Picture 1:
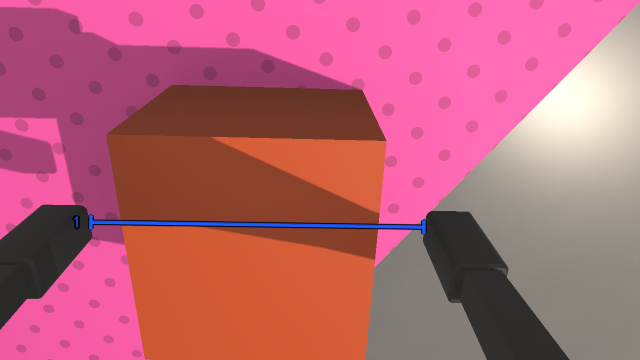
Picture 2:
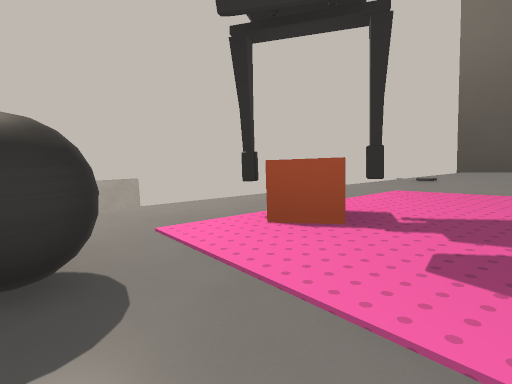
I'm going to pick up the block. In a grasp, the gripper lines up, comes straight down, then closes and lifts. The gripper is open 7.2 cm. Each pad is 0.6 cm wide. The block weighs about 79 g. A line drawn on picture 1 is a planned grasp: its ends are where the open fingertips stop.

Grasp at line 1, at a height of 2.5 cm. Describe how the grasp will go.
It's held firmly, and lifts cleanly.
